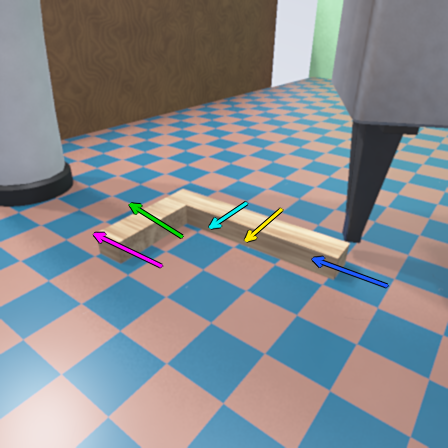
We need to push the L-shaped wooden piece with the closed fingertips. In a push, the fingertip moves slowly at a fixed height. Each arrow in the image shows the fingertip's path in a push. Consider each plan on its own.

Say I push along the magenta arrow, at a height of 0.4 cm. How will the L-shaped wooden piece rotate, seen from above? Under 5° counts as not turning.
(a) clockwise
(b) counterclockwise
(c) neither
a

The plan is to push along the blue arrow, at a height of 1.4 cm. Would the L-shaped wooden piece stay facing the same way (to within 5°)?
Yes.

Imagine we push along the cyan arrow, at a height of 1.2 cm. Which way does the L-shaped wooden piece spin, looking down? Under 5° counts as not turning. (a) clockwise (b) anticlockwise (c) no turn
c
